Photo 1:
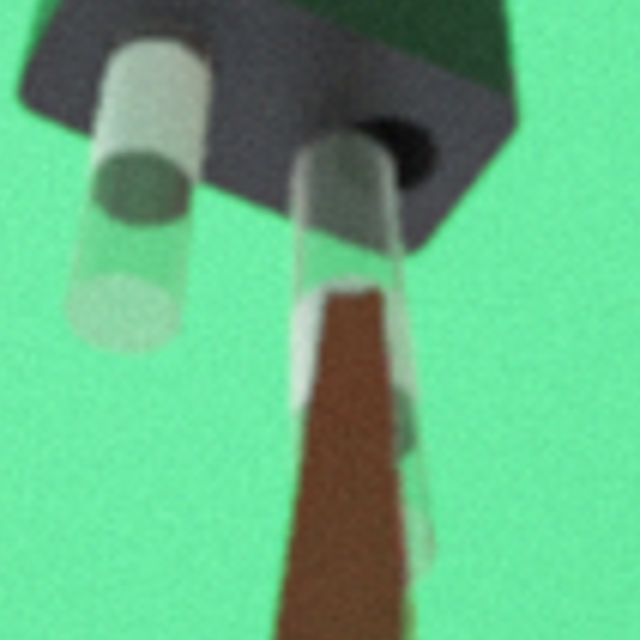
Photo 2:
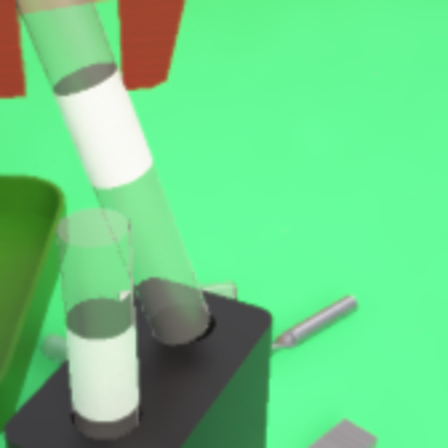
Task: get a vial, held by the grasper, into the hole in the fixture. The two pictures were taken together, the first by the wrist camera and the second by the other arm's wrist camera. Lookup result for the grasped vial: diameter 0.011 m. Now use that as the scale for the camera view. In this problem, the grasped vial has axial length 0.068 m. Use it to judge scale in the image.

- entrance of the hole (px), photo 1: (387, 156)
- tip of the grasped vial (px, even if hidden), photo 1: (342, 172)
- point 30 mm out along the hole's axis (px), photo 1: (389, 354)
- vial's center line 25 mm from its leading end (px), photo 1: (348, 279)
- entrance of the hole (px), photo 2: (183, 323)
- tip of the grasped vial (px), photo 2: (182, 327)
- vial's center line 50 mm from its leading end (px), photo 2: (87, 85)
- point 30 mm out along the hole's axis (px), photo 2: (181, 185)
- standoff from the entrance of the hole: 2.9 mm
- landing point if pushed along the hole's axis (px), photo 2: (182, 339)
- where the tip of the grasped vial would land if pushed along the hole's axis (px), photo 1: (343, 155)

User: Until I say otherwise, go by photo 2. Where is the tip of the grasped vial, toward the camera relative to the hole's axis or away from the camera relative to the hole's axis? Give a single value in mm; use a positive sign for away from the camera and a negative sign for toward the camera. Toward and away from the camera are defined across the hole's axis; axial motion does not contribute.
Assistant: -5.1

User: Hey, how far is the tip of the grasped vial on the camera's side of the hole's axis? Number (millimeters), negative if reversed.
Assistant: +5.1

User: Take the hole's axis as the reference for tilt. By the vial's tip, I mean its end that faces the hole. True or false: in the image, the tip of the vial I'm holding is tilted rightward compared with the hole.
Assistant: True

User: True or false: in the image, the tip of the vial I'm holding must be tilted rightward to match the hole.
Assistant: False

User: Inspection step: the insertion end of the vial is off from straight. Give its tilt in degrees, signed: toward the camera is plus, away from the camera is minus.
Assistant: 2°

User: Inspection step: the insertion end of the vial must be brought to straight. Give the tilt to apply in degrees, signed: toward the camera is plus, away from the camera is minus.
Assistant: -2°
